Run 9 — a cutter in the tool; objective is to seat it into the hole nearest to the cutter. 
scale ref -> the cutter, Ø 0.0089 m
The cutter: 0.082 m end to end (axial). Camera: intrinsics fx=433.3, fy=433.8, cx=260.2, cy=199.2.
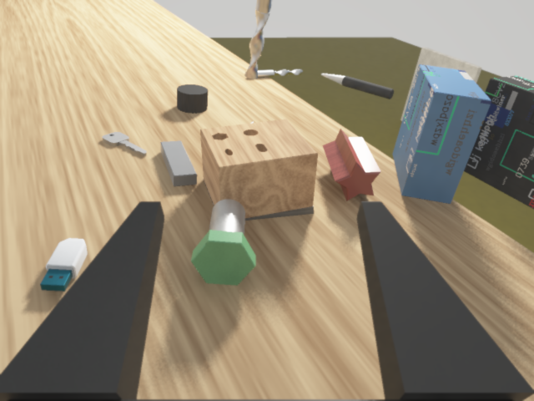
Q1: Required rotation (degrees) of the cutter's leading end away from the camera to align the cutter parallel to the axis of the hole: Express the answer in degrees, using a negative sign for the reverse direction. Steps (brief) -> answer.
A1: If it were straight, the cutter would be seen about 72° from end-on
It's seen about 59° from end-on
Its tail end leans 72 - 59 = 13° toward the camera, so its leading end points away from the camera
Answer: -13
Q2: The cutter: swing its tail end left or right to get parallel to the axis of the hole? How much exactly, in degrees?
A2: left, 9°
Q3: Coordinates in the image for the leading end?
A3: (250,77)
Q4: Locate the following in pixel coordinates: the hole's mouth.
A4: (250,132)
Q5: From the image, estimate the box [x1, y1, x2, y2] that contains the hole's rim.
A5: [243, 129, 258, 135]
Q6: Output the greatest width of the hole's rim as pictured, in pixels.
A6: 15 px
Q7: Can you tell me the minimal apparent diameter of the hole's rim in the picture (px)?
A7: 6 px
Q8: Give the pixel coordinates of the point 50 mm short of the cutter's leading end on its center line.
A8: (264,2)
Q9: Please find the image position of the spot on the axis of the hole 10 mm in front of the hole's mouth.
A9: (250,119)
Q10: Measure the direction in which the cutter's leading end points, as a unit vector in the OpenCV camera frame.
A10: [-0.17, 0.66, 0.73]
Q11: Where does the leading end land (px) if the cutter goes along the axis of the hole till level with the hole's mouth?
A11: (250,132)
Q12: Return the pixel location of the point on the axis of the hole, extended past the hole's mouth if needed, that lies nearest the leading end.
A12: (250,77)
